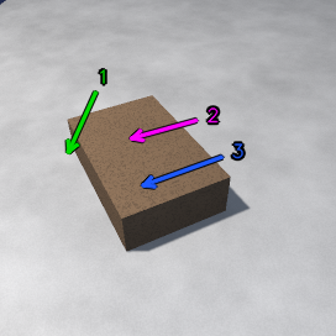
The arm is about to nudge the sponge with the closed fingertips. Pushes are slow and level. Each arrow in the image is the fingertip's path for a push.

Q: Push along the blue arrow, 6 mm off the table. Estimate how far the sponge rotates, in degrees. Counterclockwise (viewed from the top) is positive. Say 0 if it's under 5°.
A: -27
